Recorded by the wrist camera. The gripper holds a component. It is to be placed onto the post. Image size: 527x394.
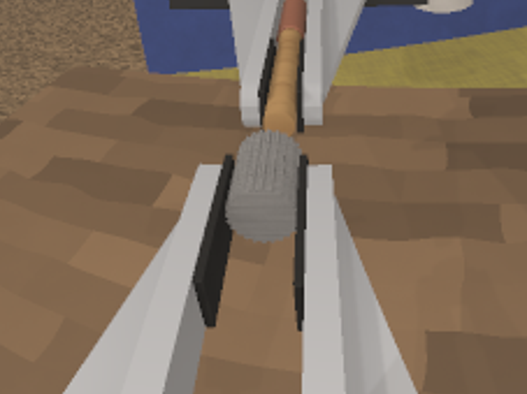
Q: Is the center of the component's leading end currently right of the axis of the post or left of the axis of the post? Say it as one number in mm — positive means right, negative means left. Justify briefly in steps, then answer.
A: Leading end at (270, 155), post at (279, 125)
Gap along the axis ≈ 13.8 mm
Pushed straight on, it lands at (275, 124)
Its miss has a component of 4.1 px left
Scale that way ≈ 4.0 px/mm
Offset = 4.1 / 4.0 = 1.0 mm
Final answer: -1.0
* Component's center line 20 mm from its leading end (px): (262, 213)
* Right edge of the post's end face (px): (295, 128)
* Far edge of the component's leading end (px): (267, 178)
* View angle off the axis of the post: 32°
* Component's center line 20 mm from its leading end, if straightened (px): (262, 213)
